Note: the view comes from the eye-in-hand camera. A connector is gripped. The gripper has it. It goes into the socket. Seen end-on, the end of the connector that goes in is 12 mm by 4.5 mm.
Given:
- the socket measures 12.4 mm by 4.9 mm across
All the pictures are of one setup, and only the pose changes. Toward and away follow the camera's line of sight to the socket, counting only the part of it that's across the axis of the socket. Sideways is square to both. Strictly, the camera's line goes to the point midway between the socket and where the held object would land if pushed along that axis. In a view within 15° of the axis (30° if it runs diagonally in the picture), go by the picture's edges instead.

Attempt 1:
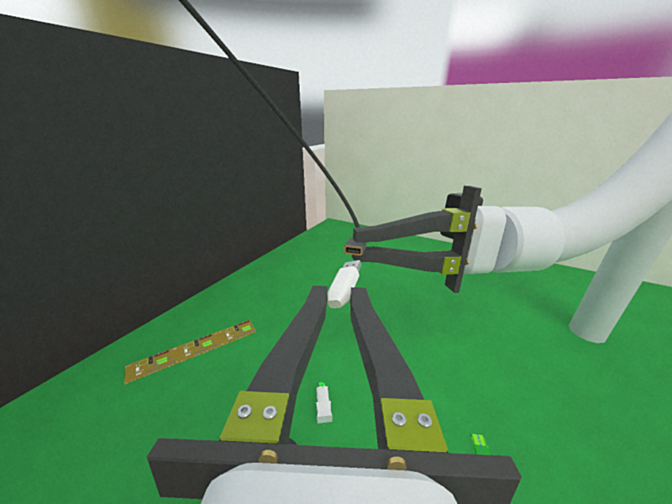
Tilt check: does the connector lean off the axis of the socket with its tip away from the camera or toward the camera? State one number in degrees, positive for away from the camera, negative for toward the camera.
-12

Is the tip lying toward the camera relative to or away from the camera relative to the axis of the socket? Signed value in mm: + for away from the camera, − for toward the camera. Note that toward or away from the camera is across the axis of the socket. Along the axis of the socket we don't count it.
0
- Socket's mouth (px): (353,250)
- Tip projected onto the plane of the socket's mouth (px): (358,254)
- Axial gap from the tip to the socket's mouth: 21 mm

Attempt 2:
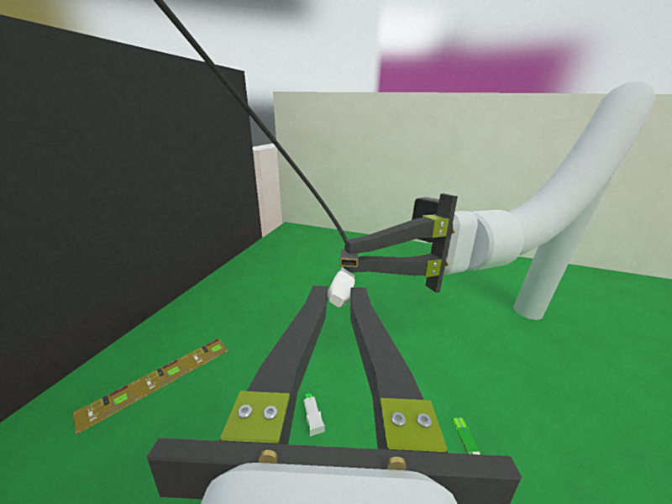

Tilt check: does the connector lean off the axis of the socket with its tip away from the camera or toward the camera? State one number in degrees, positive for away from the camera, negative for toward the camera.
4

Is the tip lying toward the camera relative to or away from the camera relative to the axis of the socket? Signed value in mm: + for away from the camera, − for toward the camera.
2
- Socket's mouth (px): (348,262)
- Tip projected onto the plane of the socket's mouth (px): (347,264)
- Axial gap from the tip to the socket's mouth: 18 mm

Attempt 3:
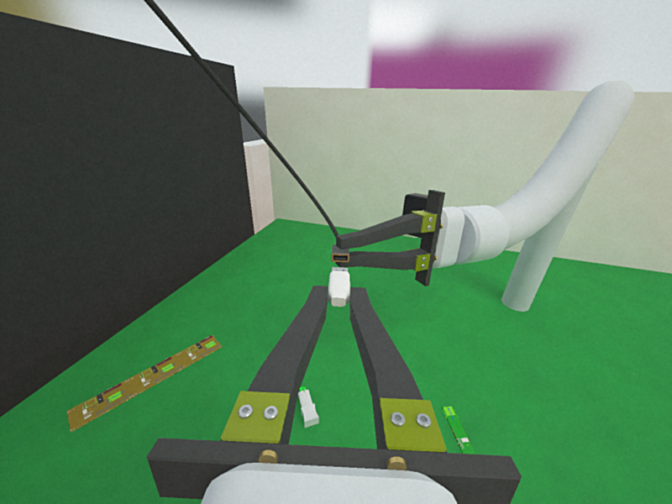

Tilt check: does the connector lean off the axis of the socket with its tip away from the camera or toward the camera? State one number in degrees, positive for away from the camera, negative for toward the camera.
0

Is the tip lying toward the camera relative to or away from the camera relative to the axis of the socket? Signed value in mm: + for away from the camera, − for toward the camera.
0
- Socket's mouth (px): (340,257)
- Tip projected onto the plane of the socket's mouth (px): (340,257)
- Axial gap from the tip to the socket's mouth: 24 mm

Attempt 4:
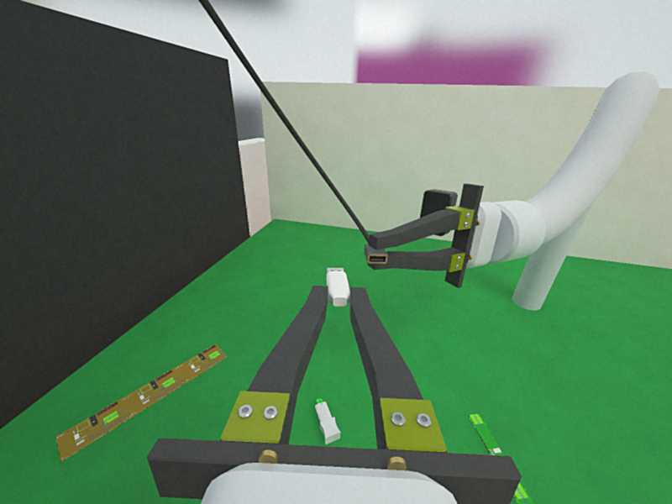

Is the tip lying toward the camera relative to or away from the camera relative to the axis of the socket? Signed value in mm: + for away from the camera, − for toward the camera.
2
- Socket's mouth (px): (377,259)
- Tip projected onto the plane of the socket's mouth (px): (335,270)
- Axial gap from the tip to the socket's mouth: 0 mm

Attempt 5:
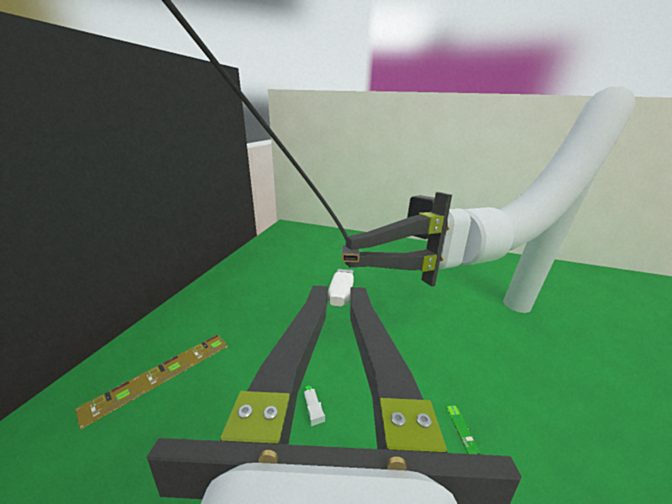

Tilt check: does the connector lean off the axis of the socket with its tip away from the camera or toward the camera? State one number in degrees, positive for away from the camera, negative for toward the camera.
3

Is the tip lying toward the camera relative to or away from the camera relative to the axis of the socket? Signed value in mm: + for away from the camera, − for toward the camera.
0
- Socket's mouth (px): (350,258)
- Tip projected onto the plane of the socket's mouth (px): (345,257)
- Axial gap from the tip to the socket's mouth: 30 mm
